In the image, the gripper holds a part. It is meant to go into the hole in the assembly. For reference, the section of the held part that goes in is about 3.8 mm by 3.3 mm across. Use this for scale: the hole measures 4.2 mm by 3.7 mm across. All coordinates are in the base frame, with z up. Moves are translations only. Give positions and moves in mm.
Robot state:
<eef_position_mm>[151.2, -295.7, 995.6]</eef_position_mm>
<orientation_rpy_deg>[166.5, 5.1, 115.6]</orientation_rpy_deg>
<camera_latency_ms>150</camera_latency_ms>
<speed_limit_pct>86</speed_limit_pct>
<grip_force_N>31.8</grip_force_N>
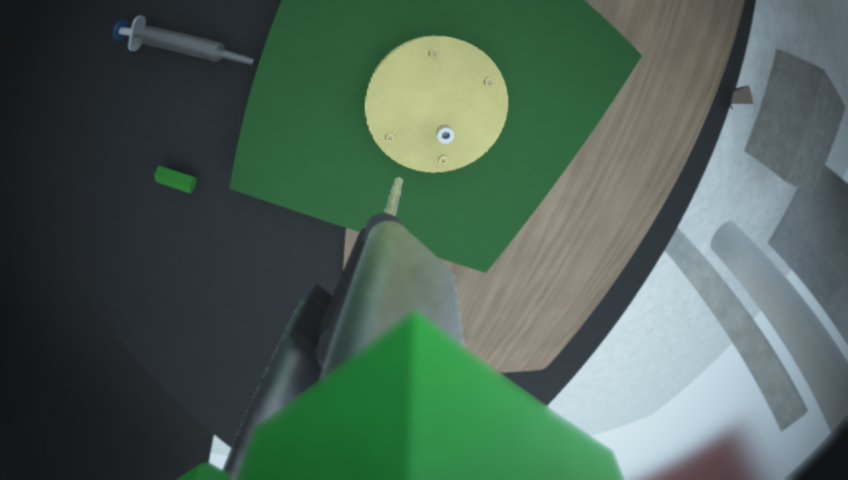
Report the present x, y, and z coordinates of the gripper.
[151.2, -295.7, 995.6]
